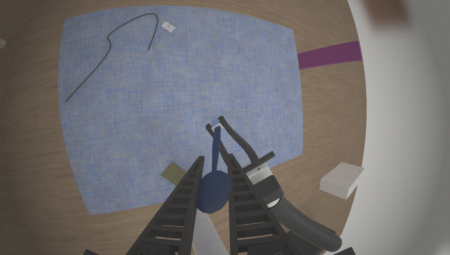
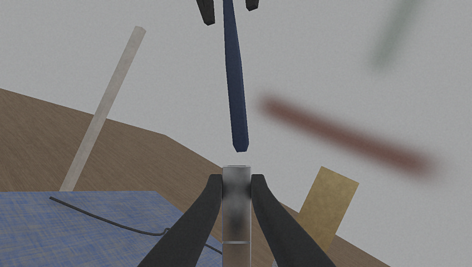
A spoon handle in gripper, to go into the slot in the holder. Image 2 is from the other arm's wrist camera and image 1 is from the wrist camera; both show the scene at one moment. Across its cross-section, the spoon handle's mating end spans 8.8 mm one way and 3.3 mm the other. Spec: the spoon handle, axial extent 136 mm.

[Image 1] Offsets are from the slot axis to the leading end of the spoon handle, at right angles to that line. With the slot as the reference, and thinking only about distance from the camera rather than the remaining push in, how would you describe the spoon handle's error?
Closer to the camera than the target
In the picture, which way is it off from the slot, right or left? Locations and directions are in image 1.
right
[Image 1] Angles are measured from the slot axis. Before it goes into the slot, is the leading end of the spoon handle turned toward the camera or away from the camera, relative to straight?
toward
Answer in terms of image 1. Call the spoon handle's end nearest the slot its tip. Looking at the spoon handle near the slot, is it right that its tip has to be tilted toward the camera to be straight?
No
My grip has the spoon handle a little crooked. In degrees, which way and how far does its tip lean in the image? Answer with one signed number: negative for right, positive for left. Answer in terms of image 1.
-5°
